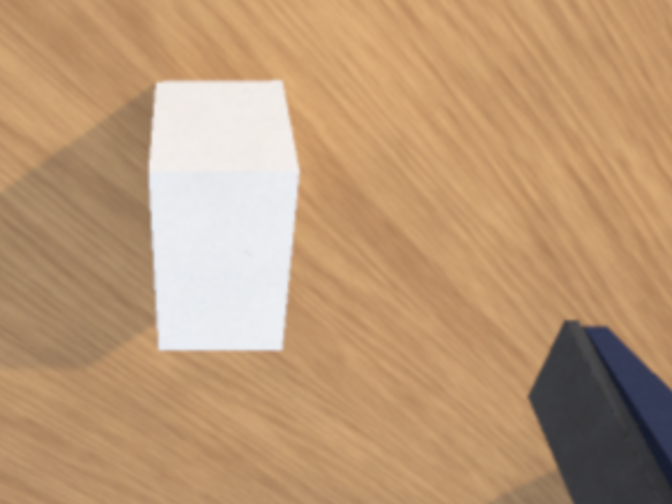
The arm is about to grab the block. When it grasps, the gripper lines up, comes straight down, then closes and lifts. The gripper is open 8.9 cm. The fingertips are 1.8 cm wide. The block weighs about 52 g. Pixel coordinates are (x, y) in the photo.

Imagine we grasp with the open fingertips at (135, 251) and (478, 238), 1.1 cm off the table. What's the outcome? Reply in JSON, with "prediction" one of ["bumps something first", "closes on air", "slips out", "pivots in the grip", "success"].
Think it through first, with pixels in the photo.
Way in: clear.
The fingers overlap it by 2.5 cm from their tips.
Width at the pads: 3.3 cm
Once gripped, the pads press on it about 5° from head-on.
Weight: about 52 g
Center of mass: (219, 217), 1.6 cm horizontally from the middle of where it's gripped
The pads can hold that.
Answer: {"prediction": "success"}
